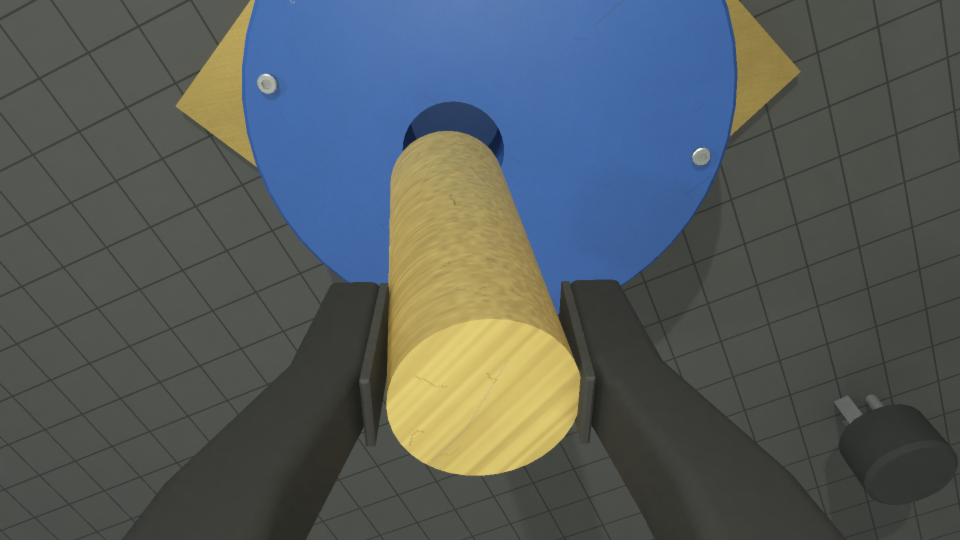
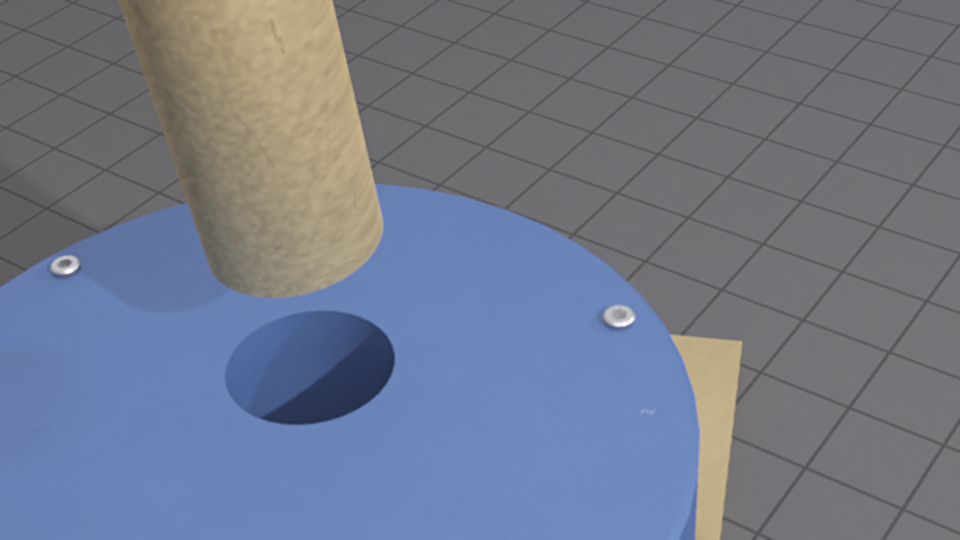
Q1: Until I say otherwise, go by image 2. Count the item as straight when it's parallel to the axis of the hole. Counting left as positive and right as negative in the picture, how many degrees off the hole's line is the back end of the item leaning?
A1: 5°
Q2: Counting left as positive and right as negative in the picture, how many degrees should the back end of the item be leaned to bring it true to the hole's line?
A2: -5°
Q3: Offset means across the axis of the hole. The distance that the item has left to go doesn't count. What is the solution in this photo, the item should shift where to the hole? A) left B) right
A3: A
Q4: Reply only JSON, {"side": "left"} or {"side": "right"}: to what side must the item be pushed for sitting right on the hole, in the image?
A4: {"side": "left"}
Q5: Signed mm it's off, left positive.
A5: -1.2 mm
